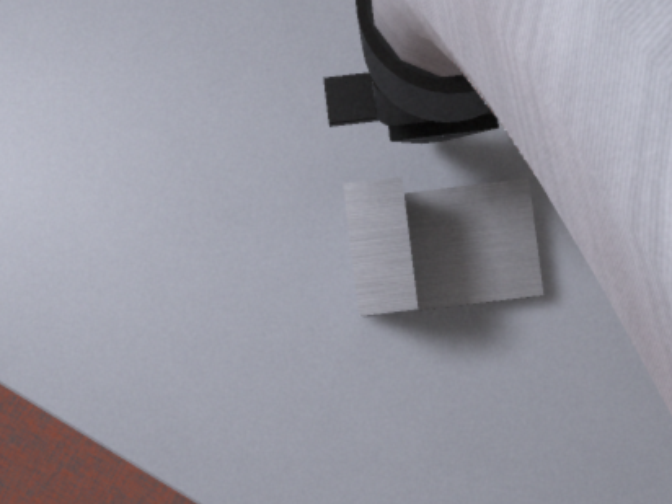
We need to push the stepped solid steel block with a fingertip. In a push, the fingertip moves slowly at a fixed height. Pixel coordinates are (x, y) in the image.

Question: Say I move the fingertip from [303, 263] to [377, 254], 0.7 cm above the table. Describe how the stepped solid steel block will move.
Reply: It slides along with almost no turn.
